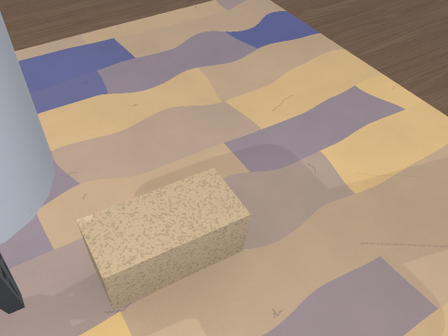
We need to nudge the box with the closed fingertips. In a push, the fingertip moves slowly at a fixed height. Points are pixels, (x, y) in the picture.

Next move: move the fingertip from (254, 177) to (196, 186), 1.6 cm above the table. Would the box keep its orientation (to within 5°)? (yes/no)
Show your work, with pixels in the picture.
In the picture, it goes mostly left.
The center of mass is at (165, 236).
The push's line passes above the center of mass.
Pushing left, above the center of mass, turns it counterclockwise.
Answer: no
